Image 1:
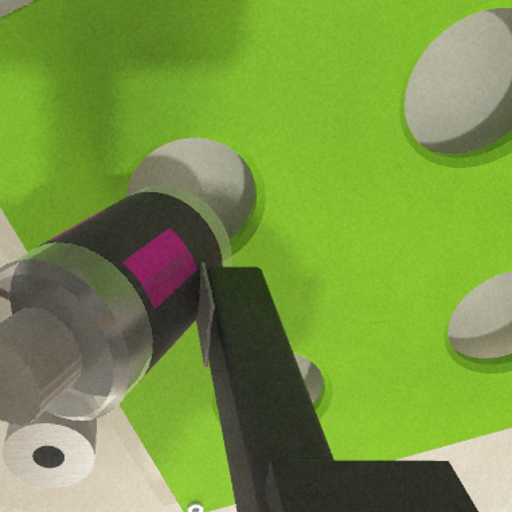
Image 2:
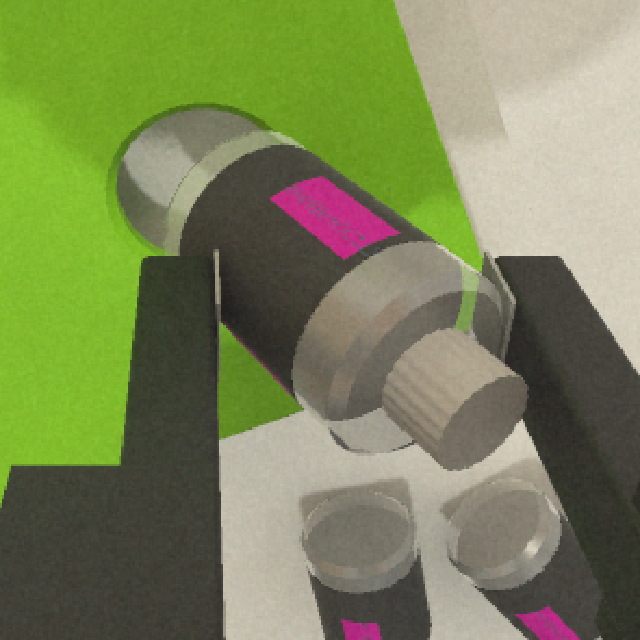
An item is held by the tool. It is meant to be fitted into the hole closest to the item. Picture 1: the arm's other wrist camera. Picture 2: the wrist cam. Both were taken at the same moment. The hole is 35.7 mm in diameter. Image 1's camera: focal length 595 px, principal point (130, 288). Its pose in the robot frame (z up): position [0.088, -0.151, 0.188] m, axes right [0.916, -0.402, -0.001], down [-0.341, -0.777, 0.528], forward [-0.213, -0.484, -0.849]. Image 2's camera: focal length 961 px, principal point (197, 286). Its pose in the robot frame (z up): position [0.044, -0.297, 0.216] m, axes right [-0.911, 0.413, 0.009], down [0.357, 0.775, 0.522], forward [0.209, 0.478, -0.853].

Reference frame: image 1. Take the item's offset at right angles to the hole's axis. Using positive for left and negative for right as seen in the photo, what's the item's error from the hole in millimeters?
+6.8 mm
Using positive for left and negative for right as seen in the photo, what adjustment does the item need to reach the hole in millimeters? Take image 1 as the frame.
-6.8 mm
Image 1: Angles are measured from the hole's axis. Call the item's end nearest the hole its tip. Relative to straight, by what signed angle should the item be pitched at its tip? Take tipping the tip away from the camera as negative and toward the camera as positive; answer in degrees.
+11°
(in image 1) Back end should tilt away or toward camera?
away
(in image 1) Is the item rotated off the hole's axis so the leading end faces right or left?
Right
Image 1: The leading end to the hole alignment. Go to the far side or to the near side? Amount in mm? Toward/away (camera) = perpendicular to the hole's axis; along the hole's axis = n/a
Near side, 3.5 mm
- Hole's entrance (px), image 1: (191, 205)
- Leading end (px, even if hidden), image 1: (172, 247)
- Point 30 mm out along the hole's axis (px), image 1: (203, 259)
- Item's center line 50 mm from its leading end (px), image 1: (55, 339)
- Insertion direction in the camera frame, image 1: [0.00, -0.53, 0.85]
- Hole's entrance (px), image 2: (203, 195)
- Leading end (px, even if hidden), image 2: (236, 209)
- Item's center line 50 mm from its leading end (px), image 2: (410, 360)
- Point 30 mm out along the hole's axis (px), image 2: (205, 271)
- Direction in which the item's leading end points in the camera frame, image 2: [-0.50, -0.51, 0.70]
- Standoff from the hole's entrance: 15.5 mm
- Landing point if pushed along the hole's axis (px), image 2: (232, 174)
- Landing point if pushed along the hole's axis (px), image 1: (168, 221)
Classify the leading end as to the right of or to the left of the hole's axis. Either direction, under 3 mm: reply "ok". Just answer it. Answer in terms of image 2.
Right
